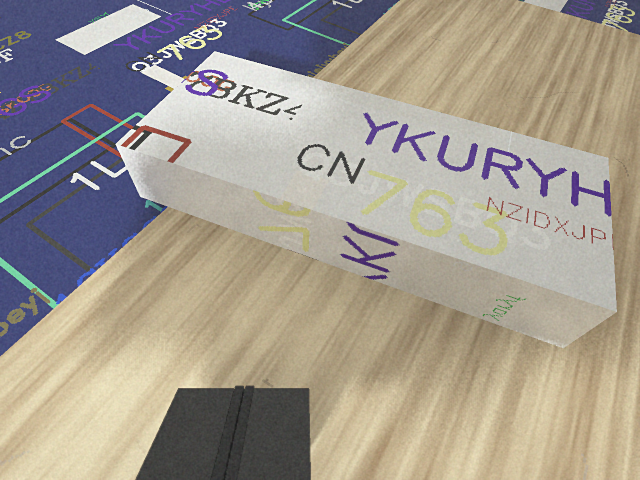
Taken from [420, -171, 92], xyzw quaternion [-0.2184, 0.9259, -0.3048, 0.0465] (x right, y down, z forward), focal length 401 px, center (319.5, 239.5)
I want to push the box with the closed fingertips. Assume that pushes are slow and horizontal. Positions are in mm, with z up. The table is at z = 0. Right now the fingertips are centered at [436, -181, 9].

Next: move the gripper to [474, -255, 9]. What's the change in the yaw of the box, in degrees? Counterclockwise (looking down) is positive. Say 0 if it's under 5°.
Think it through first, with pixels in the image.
The push goes from [246, 425] to [269, 137].
In the image, it goes mostly up.
The center of mass is at [363, 178].
The push's line passes left of the center of mass.
Pushing up, left of the center of mass, turns it clockwise.
Answer: -31
